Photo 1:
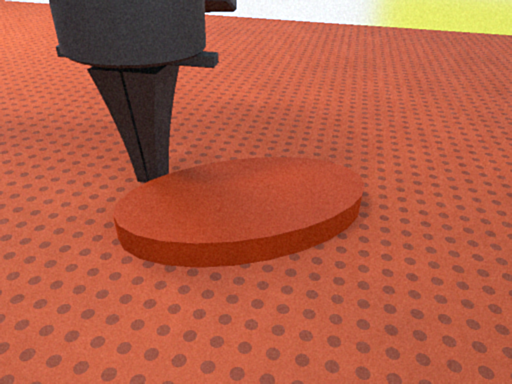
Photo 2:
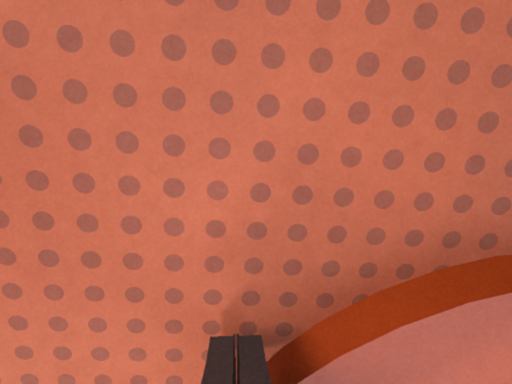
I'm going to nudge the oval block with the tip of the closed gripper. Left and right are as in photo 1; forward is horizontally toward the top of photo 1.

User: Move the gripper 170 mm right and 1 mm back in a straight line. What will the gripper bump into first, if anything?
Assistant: The oval block
